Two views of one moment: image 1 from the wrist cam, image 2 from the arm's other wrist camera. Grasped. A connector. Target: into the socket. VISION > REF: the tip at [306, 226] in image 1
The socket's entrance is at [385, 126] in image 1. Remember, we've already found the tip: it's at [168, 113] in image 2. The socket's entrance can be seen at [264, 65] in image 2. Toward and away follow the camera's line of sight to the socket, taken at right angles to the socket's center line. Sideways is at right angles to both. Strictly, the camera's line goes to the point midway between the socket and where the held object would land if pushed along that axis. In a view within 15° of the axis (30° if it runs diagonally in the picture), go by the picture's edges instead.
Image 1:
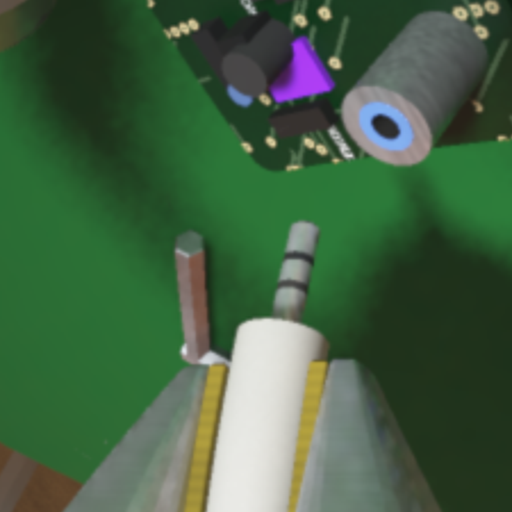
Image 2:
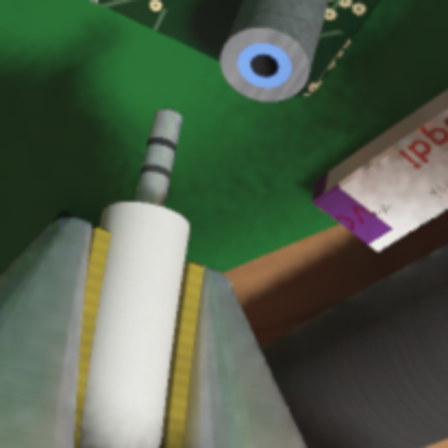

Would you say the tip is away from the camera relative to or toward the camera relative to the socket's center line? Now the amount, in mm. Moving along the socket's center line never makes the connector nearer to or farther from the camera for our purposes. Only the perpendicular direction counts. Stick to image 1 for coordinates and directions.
Away, 9.8 mm
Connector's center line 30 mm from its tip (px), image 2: [123, 360]
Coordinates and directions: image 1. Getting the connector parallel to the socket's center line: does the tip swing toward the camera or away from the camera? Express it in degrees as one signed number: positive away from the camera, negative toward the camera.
1
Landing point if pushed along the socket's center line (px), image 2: [190, 61]
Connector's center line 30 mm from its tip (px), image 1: [259, 484]
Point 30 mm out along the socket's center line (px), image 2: [210, 240]
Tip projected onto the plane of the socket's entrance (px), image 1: [350, 165]
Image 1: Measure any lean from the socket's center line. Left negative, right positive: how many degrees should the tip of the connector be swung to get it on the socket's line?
20°
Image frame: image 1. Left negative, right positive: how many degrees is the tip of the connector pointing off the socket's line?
-20°
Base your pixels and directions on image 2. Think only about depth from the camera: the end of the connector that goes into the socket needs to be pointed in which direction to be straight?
Away from the camera
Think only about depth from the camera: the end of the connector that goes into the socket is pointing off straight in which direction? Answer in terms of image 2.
Toward the camera
